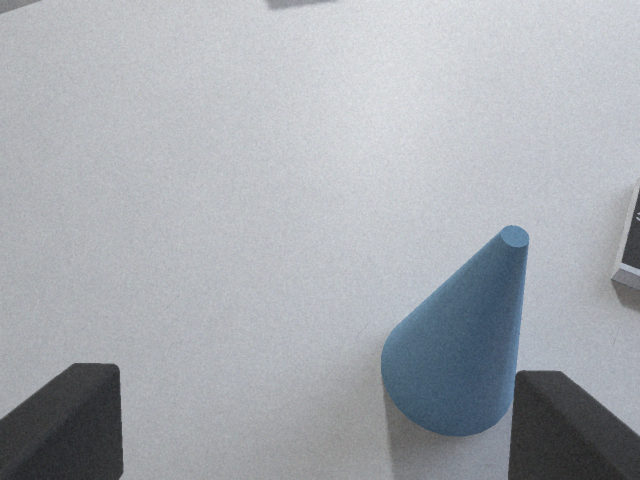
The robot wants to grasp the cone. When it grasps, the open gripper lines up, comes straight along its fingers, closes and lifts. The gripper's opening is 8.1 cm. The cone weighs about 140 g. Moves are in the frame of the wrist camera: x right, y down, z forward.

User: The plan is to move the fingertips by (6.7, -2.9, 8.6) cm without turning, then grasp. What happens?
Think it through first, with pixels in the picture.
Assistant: Open fingertips: (388, 263) and (603, 267)
Their height above the table: 9.0 cm
Way in: clear.
The fingers overlap it by 2.0 cm from their tips.
Width at the pads: 2.1 cm
Once gripped, the pads press on it about 20° from head-on.
Weight: about 140 g
Center of mass: (461, 340)
The pads can hold that.
Answer: It's held firmly, and lifts cleanly.

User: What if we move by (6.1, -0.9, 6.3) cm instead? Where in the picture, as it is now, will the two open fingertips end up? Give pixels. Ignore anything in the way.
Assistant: (378, 325) and (621, 329)

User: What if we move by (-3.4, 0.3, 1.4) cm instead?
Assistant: (2, 413) and (345, 419)

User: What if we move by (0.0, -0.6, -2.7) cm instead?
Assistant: (54, 441) and (576, 450)

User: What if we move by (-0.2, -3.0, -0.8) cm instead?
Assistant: (99, 279) and (517, 286)

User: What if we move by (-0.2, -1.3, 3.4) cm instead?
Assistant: (163, 328) and (458, 333)

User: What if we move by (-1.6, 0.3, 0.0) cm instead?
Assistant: (44, 433) and (432, 440)
